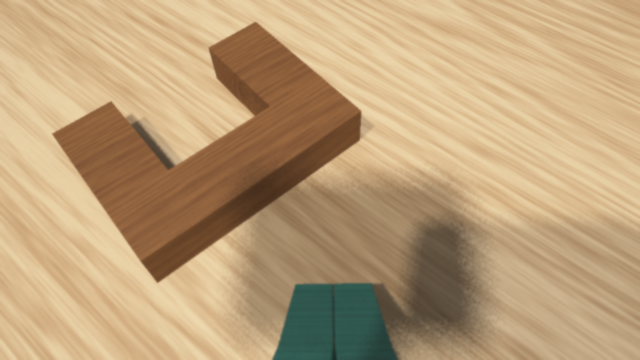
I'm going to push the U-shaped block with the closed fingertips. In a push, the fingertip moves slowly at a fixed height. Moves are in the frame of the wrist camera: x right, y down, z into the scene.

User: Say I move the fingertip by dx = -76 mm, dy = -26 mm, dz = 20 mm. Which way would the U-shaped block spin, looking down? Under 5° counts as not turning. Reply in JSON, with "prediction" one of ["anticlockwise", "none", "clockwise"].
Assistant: {"prediction": "clockwise"}
